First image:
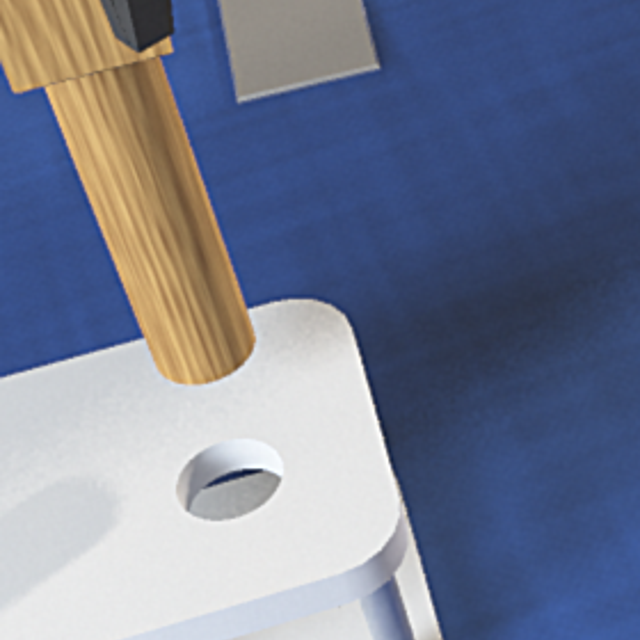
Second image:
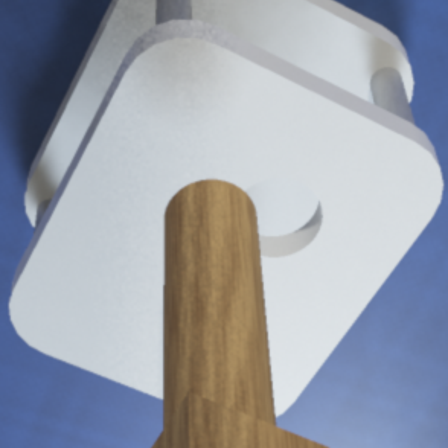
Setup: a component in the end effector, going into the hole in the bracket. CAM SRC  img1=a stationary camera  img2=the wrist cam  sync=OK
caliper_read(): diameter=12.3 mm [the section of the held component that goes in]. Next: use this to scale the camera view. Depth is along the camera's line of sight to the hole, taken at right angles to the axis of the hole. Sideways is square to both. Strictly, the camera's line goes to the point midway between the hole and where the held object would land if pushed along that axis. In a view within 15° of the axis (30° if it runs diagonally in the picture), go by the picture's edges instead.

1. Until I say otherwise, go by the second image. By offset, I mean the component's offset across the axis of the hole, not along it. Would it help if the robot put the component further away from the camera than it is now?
Yes
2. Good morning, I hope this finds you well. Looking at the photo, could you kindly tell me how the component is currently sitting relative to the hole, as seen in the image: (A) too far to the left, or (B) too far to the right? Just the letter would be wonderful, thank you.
A
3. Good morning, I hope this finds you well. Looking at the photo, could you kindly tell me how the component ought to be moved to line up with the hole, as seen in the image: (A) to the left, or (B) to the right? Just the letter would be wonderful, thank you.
B
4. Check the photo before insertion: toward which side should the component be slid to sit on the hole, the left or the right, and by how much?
The right, 9 mm
